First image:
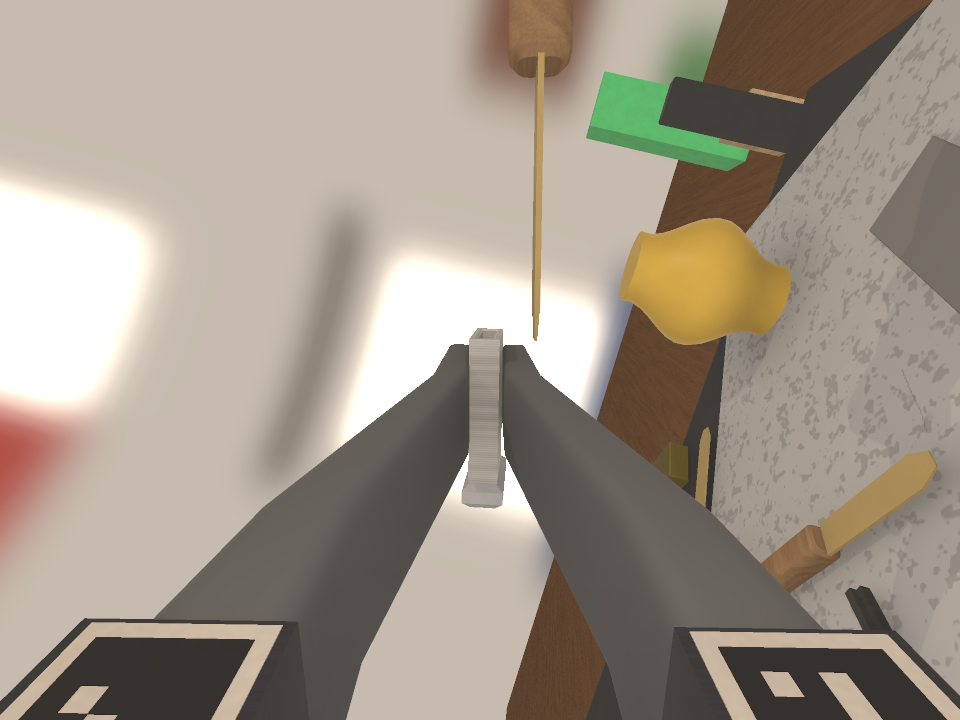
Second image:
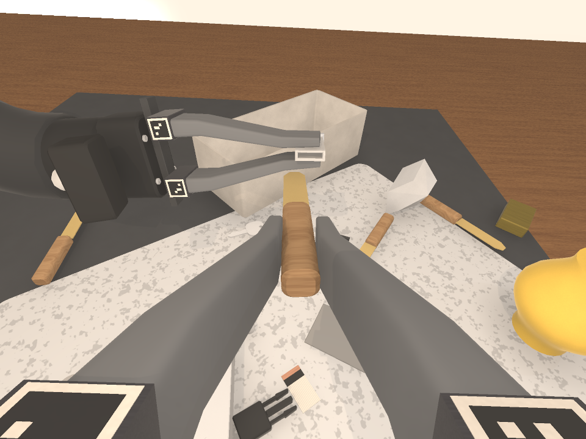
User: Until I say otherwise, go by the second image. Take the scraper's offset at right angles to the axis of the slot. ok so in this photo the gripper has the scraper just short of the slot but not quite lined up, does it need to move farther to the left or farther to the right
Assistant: farther to the right
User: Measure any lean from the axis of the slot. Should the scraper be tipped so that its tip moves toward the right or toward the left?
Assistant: Its tip should move toward the right.
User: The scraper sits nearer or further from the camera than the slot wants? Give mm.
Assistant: Further, 12 mm.
